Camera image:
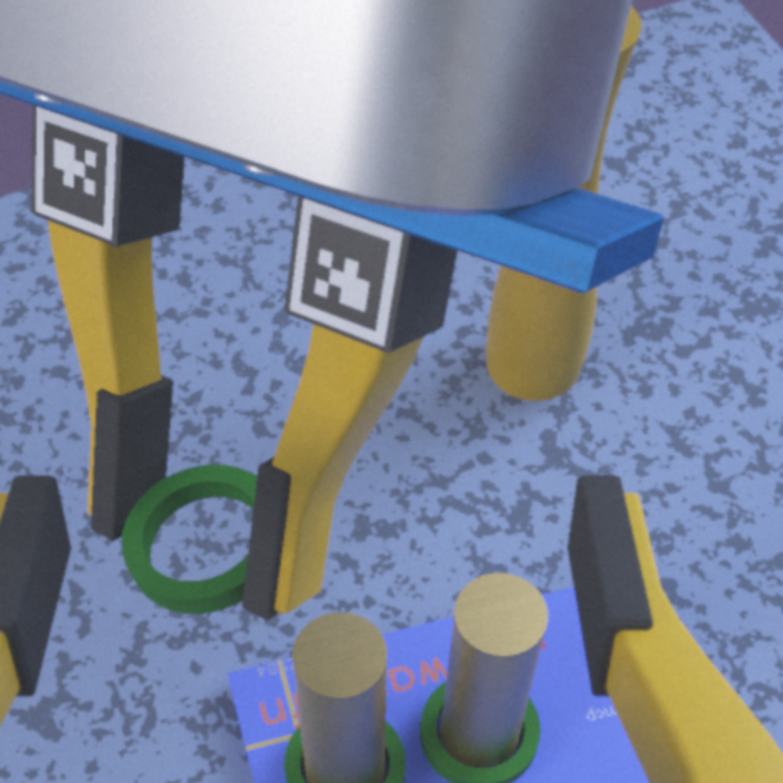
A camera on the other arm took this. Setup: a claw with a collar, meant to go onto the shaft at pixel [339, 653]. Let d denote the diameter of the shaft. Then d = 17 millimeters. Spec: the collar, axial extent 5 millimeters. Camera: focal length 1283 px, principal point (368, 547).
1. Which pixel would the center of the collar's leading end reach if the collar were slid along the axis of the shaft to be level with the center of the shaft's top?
(225, 626)

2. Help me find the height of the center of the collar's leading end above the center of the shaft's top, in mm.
28

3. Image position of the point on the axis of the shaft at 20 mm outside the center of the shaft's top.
(337, 600)

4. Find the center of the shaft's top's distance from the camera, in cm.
23.0 cm

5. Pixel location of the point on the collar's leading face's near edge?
(213, 613)

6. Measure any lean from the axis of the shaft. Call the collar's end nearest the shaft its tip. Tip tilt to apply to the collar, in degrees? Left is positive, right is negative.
+8.4°

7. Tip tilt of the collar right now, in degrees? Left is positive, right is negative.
-8.4°

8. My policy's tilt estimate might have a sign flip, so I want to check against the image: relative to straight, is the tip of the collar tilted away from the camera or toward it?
The tip is tilted toward the camera.

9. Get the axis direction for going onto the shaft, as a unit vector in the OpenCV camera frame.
[0.00, 0.52, 0.86]

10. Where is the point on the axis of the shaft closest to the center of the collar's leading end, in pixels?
(336, 575)

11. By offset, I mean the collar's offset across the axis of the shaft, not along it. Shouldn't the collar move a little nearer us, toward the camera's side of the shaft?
Yes

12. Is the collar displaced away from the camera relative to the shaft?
Yes

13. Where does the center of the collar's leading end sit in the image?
(208, 545)

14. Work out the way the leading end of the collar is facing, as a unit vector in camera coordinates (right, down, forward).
[0.16, 0.55, 0.82]

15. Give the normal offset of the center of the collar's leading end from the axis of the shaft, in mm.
22
